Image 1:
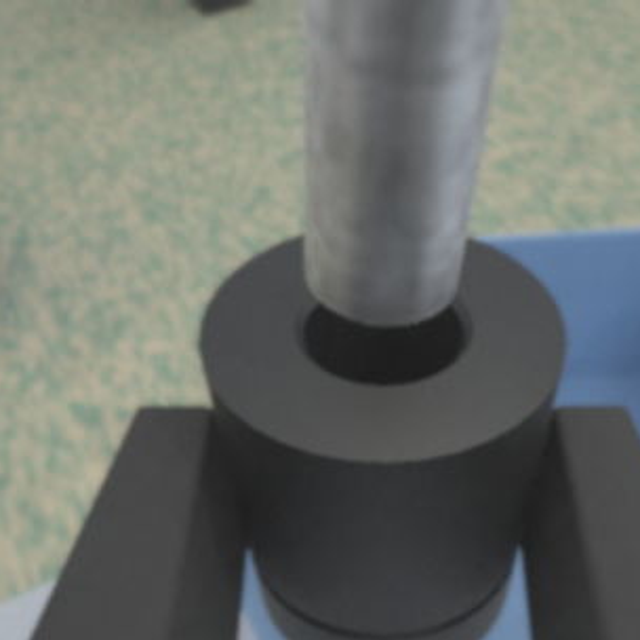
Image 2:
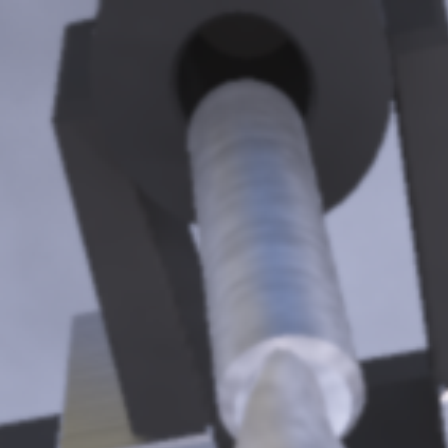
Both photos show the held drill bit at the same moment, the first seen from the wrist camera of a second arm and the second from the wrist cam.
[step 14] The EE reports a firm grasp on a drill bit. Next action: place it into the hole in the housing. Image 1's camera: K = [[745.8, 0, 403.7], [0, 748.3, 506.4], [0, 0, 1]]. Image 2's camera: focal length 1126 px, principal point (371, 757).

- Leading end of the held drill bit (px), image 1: (380, 287)
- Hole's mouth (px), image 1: (383, 324)
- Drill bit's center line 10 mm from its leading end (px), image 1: (395, 111)
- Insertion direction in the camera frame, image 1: [-0.02, 0.61, 0.79]
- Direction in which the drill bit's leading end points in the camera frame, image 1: [-0.10, 0.60, 0.79]
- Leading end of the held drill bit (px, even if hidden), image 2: (246, 136)
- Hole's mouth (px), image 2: (243, 93)
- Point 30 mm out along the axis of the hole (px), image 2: (244, 324)
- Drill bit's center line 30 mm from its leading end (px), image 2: (288, 379)
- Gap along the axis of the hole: 3.8 mm
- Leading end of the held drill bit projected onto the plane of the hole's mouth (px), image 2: (246, 112)
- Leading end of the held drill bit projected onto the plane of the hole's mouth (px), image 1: (380, 338)
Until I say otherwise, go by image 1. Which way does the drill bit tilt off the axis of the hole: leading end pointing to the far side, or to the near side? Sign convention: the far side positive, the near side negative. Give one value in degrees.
+1
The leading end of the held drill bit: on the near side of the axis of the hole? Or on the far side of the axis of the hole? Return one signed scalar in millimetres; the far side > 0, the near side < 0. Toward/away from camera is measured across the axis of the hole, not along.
-1.4
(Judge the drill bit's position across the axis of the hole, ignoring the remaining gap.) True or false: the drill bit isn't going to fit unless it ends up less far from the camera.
False
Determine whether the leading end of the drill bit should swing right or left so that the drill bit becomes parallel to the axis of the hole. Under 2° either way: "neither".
Right
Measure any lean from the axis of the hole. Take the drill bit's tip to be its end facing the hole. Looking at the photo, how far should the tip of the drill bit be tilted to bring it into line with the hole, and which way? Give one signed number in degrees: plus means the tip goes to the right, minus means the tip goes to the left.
5°
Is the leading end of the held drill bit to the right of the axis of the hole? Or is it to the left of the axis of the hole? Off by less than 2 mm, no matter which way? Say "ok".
ok
